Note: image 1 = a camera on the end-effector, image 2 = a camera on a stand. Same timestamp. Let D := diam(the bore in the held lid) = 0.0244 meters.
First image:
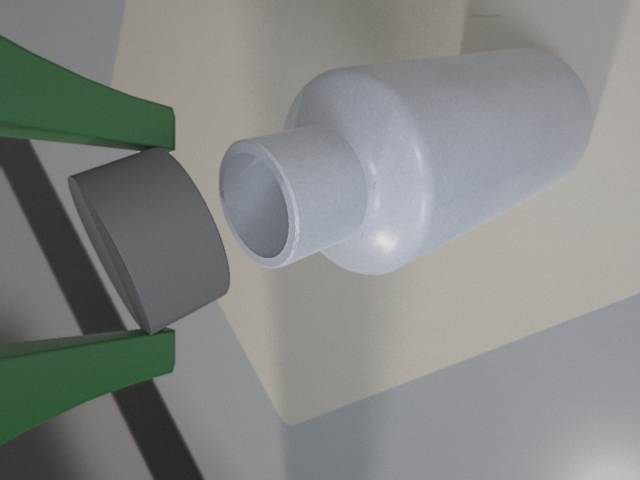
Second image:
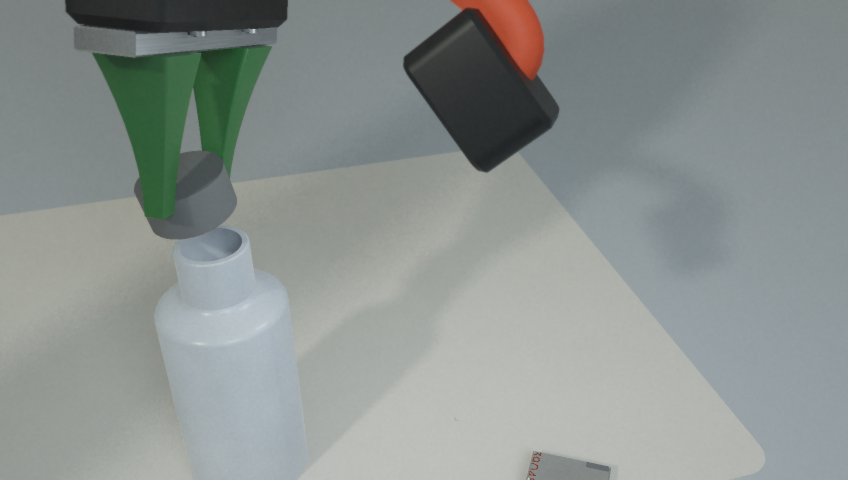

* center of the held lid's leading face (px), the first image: [188, 223]
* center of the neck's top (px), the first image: [253, 206]
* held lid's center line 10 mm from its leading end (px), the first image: [131, 248]
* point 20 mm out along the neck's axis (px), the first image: [147, 239]
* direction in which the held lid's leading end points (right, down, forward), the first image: [0.78, -0.41, 0.48]
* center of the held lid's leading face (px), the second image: [194, 212]
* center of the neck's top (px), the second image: [210, 244]
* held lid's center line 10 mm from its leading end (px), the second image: [183, 186]
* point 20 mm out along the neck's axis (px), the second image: [200, 188]
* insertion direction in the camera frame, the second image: [0.01, 0.84, 0.54]
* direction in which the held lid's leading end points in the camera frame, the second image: [0.17, 0.77, 0.61]
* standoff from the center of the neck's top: 11.2 mm
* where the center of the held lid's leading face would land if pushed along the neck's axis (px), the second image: [200, 242]
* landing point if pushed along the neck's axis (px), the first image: [242, 207]
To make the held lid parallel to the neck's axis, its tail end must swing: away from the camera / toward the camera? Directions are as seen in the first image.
toward
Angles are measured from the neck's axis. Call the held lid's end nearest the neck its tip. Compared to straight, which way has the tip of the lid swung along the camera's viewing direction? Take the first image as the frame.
Toward the camera
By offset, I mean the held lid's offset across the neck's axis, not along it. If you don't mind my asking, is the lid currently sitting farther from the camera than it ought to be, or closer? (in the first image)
farther
